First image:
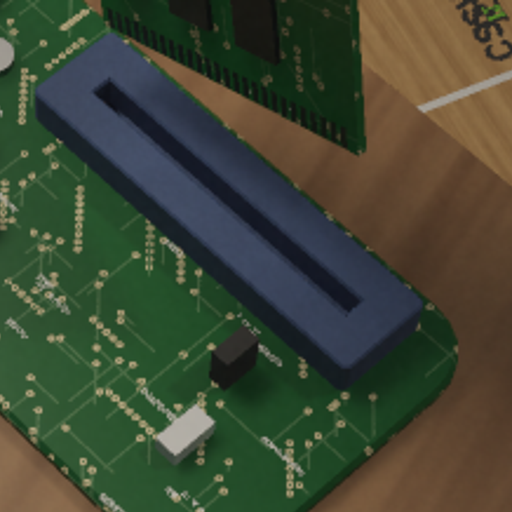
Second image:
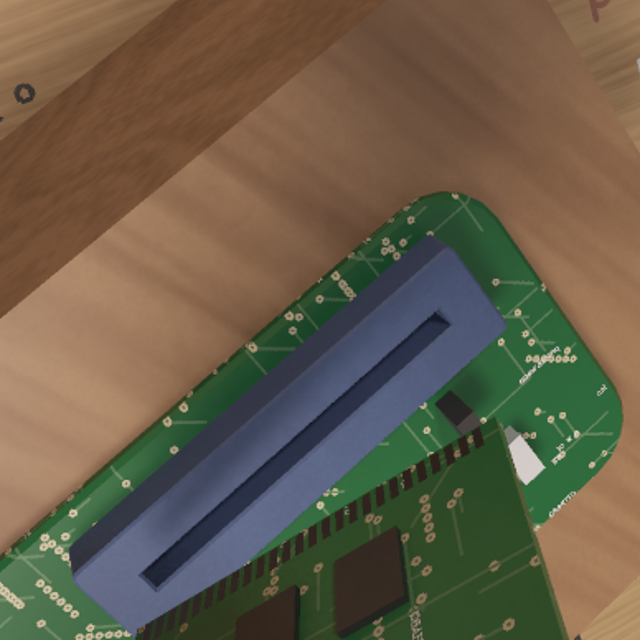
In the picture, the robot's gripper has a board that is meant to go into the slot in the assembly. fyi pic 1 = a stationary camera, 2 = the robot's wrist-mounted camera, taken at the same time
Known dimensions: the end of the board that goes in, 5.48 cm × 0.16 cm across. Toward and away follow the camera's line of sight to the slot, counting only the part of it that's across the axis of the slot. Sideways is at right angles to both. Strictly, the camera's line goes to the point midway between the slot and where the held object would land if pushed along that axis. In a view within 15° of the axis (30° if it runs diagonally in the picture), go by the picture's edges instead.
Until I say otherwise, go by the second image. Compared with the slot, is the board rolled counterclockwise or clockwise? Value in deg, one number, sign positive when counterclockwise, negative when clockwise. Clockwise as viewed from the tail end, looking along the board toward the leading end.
0
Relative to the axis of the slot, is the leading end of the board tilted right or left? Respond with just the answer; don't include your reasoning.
right
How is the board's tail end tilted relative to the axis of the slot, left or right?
left
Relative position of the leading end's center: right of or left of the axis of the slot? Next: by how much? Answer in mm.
left, 4.6 mm
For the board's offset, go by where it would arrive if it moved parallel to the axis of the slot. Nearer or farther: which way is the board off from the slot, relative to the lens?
Nearer
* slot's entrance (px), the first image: (225, 193)
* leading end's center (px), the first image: (229, 86)
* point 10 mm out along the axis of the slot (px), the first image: (229, 156)
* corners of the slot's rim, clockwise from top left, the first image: (93, 91), (110, 79), (361, 300), (345, 313)
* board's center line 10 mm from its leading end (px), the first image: (223, 28)
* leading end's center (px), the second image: (312, 530)
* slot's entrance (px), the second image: (301, 446)
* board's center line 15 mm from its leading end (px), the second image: (312, 622)
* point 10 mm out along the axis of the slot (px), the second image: (324, 481)
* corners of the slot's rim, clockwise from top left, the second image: (141, 574), (440, 309), (452, 326), (157, 589)
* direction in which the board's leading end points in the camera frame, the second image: [0.00, -0.31, 0.95]
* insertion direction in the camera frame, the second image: [-0.32, -0.19, 0.93]
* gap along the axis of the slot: 20.4 mm
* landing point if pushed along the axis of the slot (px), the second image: (267, 451)
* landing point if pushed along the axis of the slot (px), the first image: (221, 166)
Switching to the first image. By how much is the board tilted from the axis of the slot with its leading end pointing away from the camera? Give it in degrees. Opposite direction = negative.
-17
